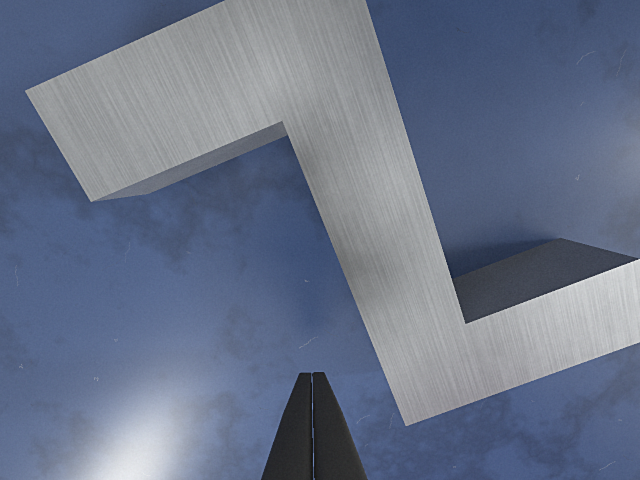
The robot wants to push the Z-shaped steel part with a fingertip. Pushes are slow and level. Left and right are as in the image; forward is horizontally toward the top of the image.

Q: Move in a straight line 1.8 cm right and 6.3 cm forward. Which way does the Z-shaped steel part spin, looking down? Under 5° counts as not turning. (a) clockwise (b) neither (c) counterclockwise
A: b

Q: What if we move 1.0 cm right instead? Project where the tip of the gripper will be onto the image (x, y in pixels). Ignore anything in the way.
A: (342, 384)
